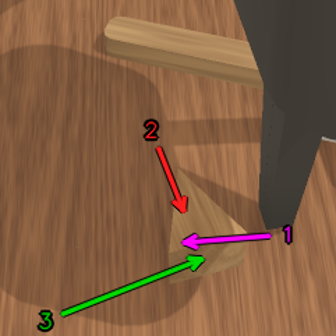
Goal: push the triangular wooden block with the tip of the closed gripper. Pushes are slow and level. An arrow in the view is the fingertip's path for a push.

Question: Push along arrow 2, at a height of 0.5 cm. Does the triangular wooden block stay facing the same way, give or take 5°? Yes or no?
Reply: Yes
